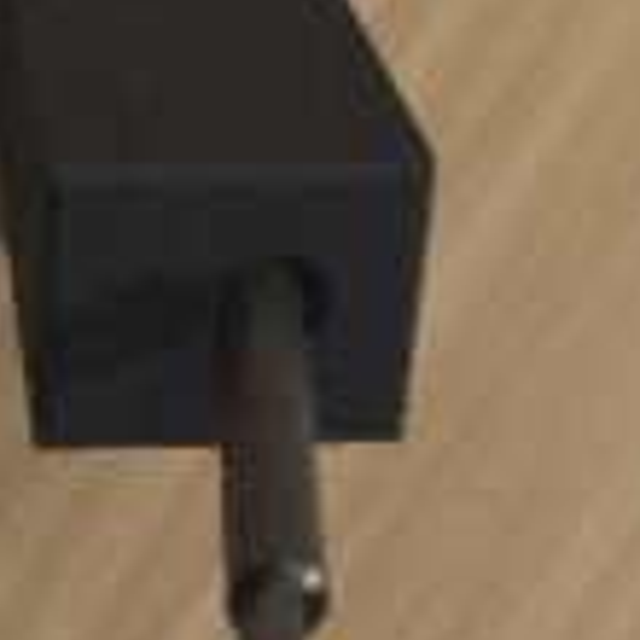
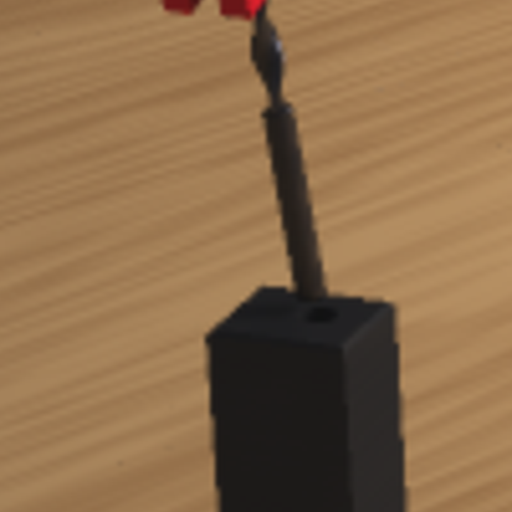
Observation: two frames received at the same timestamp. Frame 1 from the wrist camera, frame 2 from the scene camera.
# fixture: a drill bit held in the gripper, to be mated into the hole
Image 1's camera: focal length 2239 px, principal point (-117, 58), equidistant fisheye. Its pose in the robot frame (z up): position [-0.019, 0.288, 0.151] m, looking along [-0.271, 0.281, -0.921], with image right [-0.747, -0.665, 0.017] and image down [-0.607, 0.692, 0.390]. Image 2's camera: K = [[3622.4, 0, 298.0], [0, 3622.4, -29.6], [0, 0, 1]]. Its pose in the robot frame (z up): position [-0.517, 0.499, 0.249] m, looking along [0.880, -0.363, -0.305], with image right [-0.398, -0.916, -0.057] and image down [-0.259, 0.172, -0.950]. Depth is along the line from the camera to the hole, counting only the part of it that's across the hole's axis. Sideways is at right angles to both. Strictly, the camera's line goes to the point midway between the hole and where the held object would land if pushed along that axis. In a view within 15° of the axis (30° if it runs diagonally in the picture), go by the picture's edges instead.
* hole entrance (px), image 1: (275, 305)
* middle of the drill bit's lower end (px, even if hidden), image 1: (256, 294)
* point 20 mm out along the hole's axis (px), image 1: (346, 509)
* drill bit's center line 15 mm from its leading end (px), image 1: (266, 441)
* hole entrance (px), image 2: (317, 315)
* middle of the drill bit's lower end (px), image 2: (311, 297)
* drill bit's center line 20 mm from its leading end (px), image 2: (287, 165)
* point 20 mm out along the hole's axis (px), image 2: (309, 184)
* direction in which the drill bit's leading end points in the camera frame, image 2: [0.17, 0.95, 0.24]
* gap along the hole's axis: 2 mm
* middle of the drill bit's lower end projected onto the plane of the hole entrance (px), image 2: (312, 309)
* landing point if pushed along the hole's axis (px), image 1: (251, 278)
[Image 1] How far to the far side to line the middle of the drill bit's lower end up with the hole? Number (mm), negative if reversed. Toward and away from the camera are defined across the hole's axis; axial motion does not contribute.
2
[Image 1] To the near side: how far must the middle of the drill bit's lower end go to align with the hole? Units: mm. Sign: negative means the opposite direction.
-2
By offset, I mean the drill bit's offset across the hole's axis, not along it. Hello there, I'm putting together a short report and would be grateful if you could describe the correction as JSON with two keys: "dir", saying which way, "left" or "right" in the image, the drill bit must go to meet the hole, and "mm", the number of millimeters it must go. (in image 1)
{"dir": "right", "mm": 1}
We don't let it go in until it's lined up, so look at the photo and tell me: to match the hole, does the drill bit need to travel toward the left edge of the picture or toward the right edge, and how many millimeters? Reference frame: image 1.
Toward the right edge, 1 mm
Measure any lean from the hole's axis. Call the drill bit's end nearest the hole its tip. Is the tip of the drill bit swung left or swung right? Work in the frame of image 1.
It's swung right.
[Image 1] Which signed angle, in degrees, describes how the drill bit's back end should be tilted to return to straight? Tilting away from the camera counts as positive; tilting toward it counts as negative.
+3°
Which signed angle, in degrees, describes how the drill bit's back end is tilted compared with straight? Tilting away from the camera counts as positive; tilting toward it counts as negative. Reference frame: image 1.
-3°
